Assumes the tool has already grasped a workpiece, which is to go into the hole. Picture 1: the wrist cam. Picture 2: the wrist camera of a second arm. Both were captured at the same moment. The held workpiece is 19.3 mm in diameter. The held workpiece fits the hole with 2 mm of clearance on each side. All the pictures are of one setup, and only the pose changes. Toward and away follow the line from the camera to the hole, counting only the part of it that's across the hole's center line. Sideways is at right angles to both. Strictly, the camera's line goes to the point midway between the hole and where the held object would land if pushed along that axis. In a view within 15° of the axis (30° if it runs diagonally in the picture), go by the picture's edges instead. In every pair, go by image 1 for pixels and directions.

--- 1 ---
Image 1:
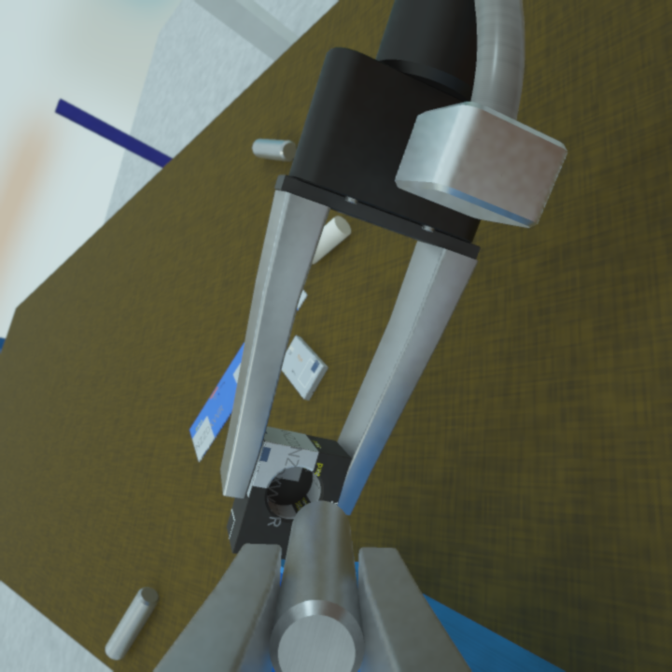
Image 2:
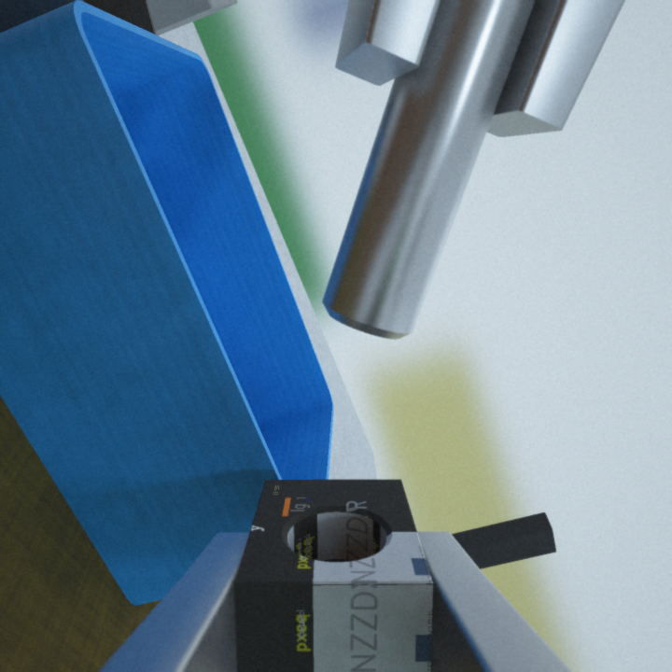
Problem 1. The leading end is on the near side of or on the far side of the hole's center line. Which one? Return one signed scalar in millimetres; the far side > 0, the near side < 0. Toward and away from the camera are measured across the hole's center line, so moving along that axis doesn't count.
-11

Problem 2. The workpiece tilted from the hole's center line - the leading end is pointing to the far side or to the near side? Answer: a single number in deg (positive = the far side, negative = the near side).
+16

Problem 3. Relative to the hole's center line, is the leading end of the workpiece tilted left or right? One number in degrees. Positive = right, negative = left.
+10
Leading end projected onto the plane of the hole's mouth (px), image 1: [288, 470]
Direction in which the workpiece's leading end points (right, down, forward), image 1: [-0.02, 0.01, 1.00]

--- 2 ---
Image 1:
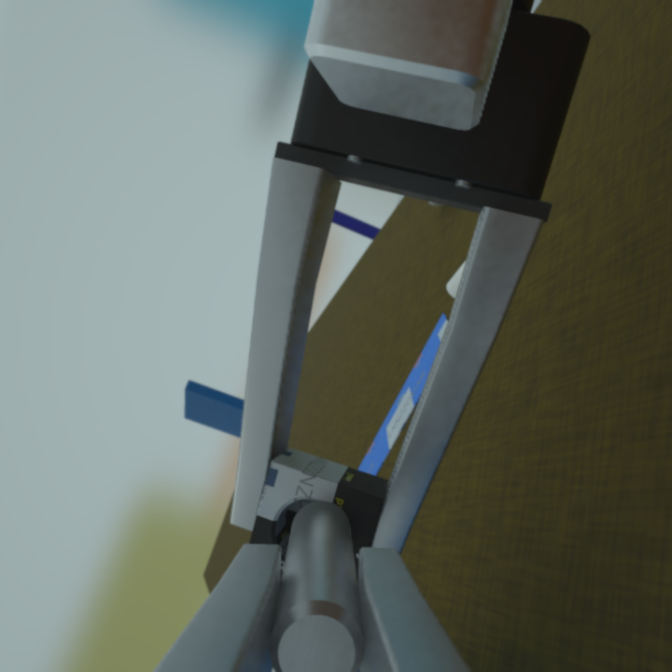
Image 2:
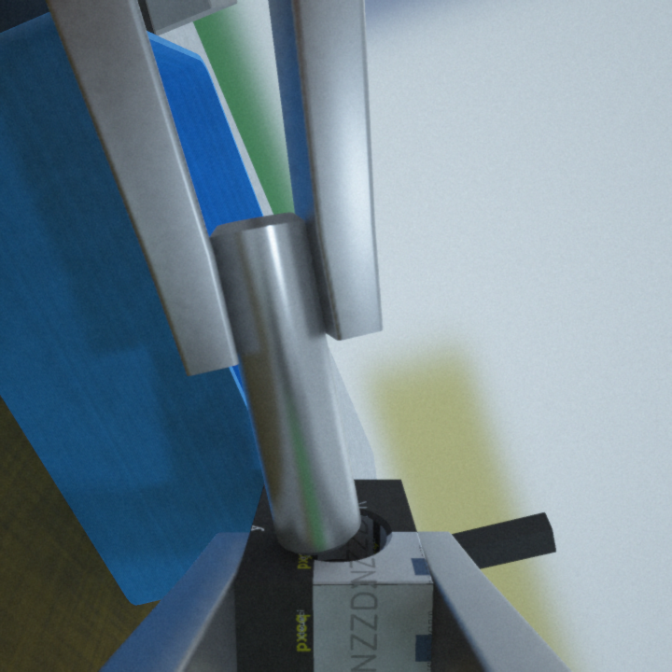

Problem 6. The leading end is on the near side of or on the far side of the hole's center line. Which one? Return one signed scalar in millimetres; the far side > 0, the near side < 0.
-5

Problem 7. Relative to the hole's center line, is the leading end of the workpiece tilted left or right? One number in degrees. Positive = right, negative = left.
-9

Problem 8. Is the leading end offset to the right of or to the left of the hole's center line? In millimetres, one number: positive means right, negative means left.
+3
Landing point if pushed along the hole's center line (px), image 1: [322, 526]
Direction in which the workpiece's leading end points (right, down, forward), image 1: [-0.02, 0.01, 1.00]

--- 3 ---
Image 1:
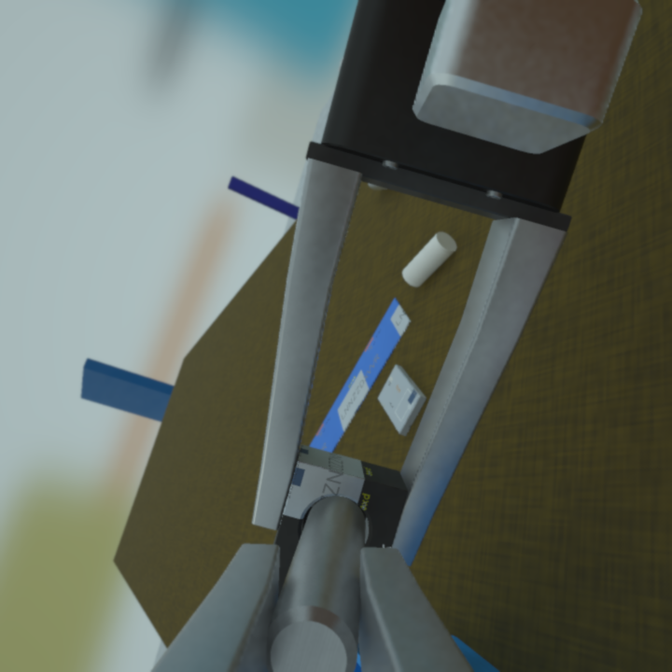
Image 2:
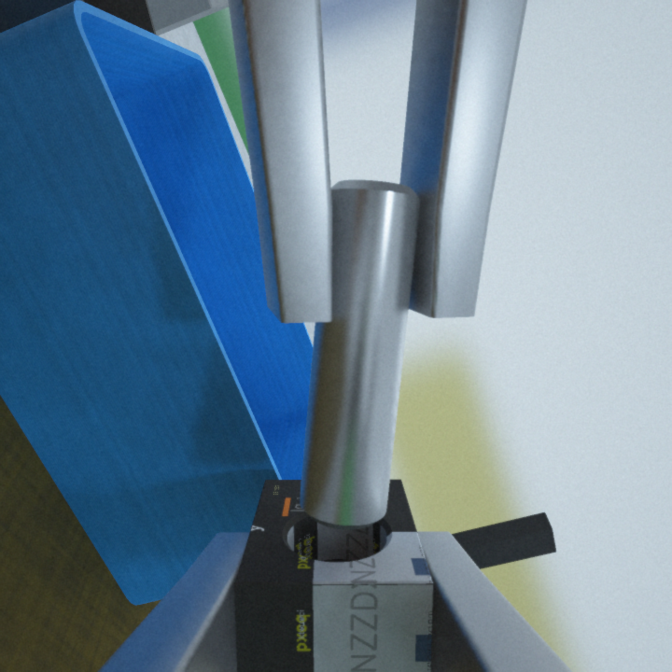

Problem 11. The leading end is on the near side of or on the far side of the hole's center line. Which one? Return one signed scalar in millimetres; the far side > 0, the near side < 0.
-6

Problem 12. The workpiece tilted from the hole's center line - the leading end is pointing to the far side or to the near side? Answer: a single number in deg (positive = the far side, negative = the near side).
+1

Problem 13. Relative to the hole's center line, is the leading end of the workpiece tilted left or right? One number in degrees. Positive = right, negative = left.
+5

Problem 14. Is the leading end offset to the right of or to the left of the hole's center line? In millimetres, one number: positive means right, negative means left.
+1
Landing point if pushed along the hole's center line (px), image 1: [336, 514]
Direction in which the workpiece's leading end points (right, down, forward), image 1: [0.08, -0.03, 1.00]

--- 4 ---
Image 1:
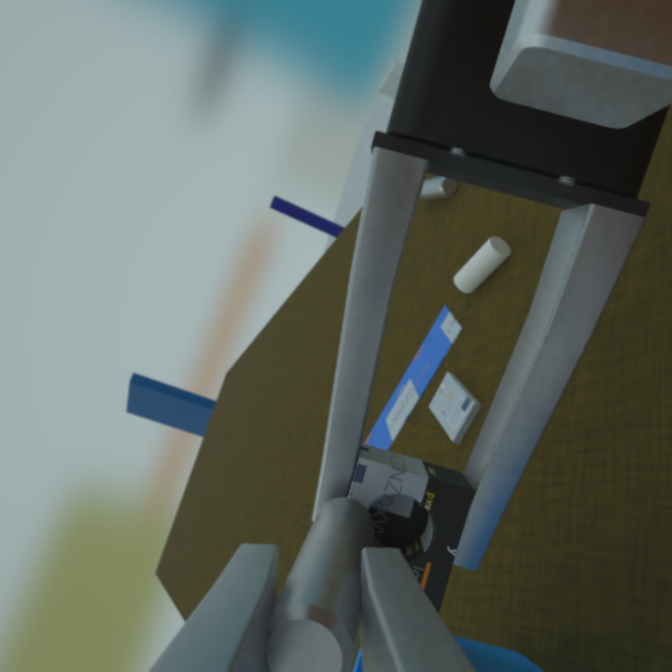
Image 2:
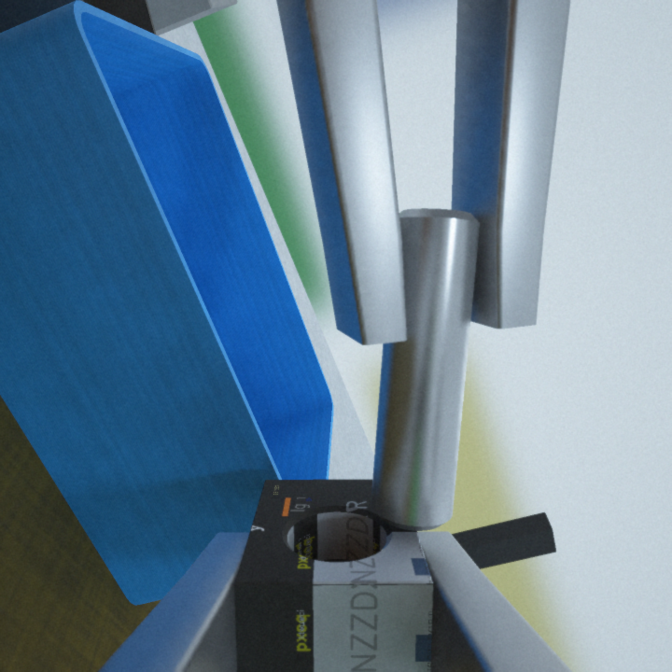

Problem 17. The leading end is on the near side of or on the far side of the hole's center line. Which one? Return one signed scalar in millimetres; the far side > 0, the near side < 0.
-3

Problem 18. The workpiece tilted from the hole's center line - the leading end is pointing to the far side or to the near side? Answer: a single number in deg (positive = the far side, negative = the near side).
-1

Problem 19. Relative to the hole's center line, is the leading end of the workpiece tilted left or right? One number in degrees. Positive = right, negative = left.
+4

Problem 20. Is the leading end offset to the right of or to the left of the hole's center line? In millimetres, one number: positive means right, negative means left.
-17
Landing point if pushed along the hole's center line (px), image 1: [345, 521]
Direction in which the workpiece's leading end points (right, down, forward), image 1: [0.13, -0.02, 0.99]
